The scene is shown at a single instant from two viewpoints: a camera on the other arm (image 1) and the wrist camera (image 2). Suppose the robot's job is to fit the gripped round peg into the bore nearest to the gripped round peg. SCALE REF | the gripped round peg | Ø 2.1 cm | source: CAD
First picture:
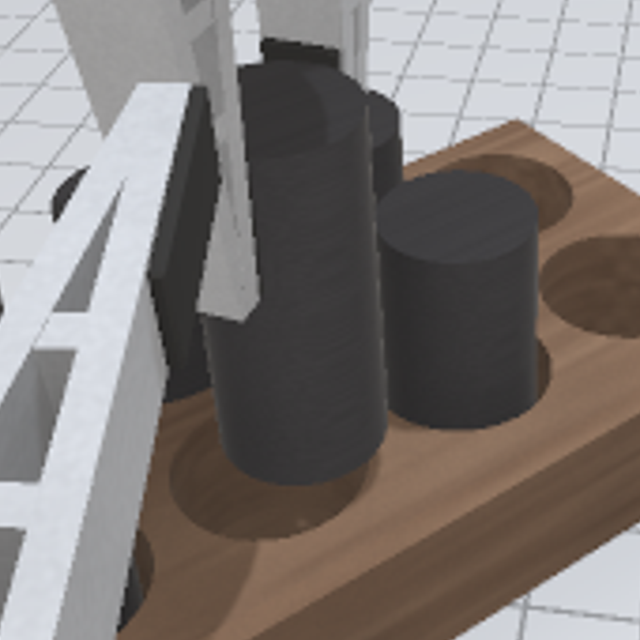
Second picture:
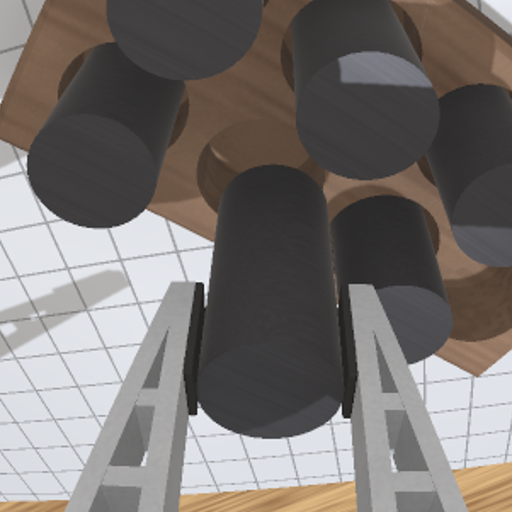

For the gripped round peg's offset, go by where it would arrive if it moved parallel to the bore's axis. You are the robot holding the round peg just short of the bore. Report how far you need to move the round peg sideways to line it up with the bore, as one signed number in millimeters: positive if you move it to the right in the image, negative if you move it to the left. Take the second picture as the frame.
-2.7 mm
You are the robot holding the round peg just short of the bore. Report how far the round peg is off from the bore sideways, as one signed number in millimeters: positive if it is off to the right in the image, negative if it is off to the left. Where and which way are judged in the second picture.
+2.7 mm
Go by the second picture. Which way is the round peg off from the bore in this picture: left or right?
right
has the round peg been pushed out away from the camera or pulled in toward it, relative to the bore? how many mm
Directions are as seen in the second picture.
pushed out away from the camera, 4.1 mm
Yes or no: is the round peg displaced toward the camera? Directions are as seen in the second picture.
No
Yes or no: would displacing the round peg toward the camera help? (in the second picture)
Yes
